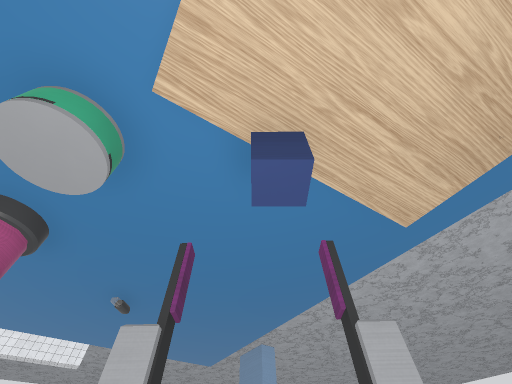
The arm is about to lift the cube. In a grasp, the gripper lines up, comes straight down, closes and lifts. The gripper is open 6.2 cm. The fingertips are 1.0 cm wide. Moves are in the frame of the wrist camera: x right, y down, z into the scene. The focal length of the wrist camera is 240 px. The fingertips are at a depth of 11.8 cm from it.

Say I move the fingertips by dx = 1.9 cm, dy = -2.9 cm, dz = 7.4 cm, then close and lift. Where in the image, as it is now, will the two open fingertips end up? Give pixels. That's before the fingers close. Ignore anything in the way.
(241, 189) and (318, 188)

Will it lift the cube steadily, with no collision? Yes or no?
No

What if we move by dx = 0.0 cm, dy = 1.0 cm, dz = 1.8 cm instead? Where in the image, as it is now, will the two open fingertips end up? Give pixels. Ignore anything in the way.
(202, 259) and (311, 256)

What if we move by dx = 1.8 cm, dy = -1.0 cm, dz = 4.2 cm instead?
(237, 218) and (330, 217)

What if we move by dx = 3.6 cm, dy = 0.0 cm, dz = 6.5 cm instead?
(262, 227) and (343, 226)

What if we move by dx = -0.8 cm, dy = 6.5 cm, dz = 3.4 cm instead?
(195, 338) and (292, 336)
